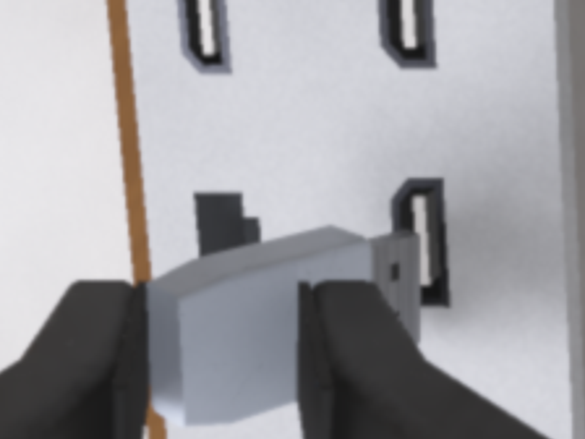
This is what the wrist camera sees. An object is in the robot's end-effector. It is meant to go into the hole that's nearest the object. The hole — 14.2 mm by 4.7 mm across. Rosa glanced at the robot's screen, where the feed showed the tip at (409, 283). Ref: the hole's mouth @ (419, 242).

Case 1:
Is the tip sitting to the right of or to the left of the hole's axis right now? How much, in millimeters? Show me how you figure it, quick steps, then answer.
Tip at (409, 283), hole at (419, 242)
Gap along the axis ≈ 3.2 mm
Pushed straight in, it lands at (417, 276)
Its miss has a component of 1.3 px to the left
Scale that way ≈ 7.8 px/mm
Offset = 1.3 / 7.8 = 0.2 mm
Answer: 0.2 mm left
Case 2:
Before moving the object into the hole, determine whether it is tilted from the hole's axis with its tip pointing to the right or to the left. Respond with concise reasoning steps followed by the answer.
Tip at (409, 283)
30 mm back along its center line: (205, 342)
If it were straight, that would be at (322, 362)
The difference has a component of 134.4 px to the left
At about 8.64 px/mm, that's 134.4 / 8.64 = 15.6 mm
Its rear end leans asin(15.6 / 30) = 31° that way, so its tip points to the right
Answer: Right
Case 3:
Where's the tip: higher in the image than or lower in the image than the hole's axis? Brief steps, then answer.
Tip at (409, 283), hole at (419, 242)
Gap along the axis ≈ 3.2 mm
Pushed straight in, it lands at (417, 276)
Its miss has a component of 34.5 px toward the bottom of the picture
Scale that way ≈ 7.75 px/mm
Offset = 34.5 / 7.75 = 4.5 mm
Answer: Lower
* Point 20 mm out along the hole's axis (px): (366, 286)
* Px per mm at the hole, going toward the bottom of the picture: 7.8
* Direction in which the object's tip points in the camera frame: [0.82, -0.17, 0.54]
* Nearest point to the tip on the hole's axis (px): (411, 249)
